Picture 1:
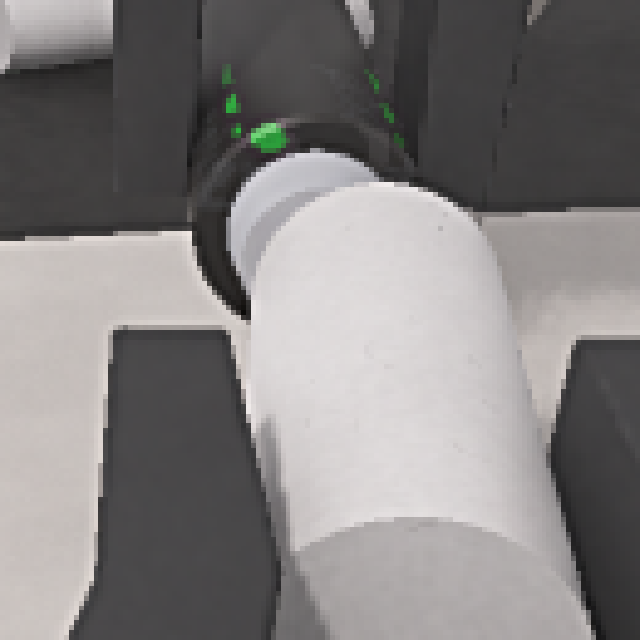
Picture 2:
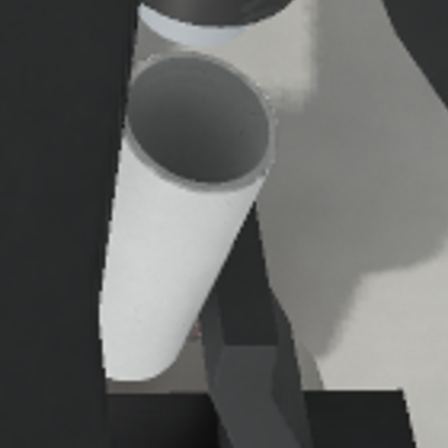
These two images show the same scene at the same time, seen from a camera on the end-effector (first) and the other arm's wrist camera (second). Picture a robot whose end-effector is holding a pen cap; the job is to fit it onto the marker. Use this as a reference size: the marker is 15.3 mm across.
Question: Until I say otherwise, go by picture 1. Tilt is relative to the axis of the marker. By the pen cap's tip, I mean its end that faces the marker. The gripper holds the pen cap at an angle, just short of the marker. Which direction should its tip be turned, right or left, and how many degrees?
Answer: Left, 4 degrees

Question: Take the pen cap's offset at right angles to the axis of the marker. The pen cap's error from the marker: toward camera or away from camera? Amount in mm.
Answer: Toward camera, 3 mm.

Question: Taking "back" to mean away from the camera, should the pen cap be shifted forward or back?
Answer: back

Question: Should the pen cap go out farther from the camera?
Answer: Yes

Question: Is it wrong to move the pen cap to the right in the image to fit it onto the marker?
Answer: Yes
